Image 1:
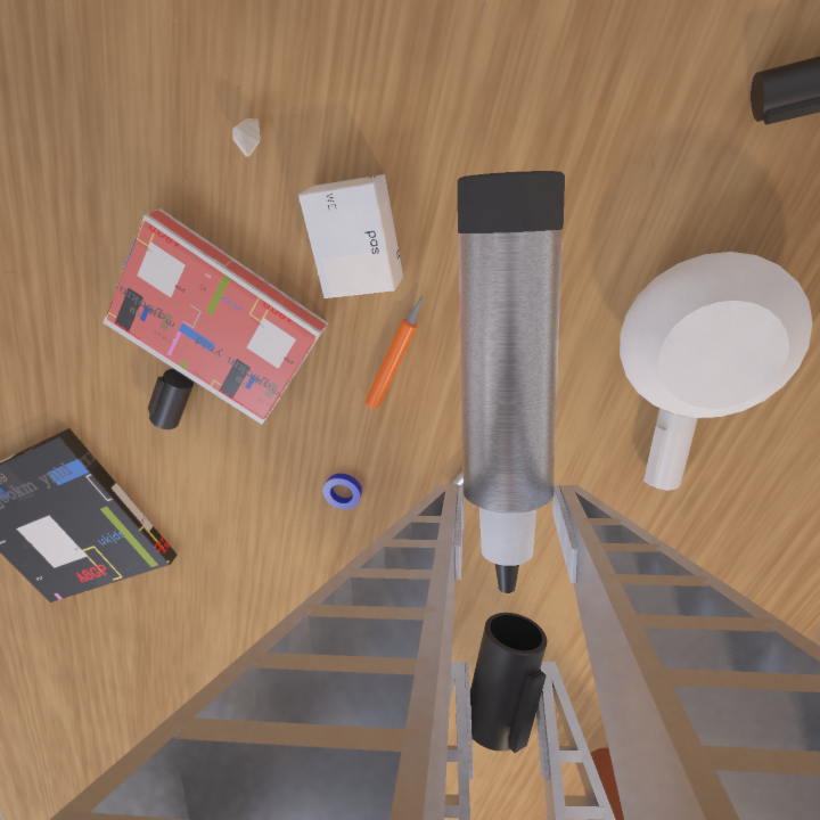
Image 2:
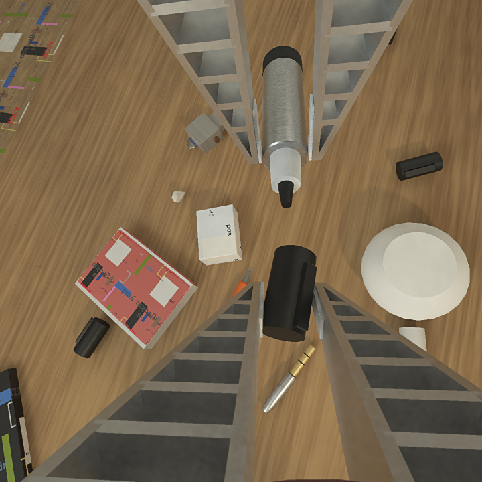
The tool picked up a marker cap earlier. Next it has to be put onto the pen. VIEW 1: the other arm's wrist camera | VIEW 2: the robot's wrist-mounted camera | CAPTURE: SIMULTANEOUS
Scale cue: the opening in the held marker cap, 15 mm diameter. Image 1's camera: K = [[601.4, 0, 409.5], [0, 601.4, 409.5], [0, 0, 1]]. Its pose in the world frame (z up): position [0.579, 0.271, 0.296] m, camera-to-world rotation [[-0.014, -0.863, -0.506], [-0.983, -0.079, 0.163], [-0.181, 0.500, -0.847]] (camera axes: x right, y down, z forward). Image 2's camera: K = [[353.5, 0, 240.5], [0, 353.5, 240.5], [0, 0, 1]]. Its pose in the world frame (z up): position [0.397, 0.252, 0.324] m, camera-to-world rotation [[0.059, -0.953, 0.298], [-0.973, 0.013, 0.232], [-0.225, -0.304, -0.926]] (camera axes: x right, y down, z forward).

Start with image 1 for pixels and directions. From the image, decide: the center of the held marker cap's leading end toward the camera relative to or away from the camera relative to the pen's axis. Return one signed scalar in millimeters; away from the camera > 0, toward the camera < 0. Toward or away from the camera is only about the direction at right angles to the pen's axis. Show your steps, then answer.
Image 1: leading end at (516, 632), pen at (506, 588)
Image 2: leading end at (295, 255), pen at (286, 205)
Let g be the gap along the axis, d the offset away from image 1's camera, and s the offset to the right in image 1
s ≈ 2.6 mm
In image 1 it looks 11.8 mm out along the axis: 0.83 g - 0.56 d + 0.01 s = 11.8
In image 2 it looks 21.5 mm out along the axis: 0.81 g + 0.59 d - 0.04 s = 21.5
Solving: g = 20.2 mm, d = 8.9 mm
Final answer: 8.9
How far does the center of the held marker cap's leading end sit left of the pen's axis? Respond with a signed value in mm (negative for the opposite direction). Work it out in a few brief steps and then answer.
Leading end at (516, 632), pen at (506, 588)
Gap along the axis ≈ 20.2 mm
Pushed straight on, it lands at (516, 570)
Its miss has a component of 9.8 px right
Scale that way ≈ 3.78 px/mm
Offset = 9.8 / 3.78 = 2.6 mm
Final answer: -2.6
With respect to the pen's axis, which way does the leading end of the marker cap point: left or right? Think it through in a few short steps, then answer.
Leading end at (516, 632)
30 mm back along its center line: (495, 713)
If it were straight, that would be at (514, 716)
The difference has a component of 19.2 px left
At about 3.38 px/mm, that's 19.2 / 3.38 = 5.7 mm
Its tail end leans asin(5.7 / 30) = 11° that way, so its leading end points right
Final answer: Right
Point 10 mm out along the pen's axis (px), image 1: (506, 620)
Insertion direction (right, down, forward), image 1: [-0.04, -0.95, -0.30]
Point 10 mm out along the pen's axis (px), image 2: (287, 224)
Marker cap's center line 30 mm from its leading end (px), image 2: (283, 322)
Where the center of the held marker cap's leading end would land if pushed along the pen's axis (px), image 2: (293, 216)
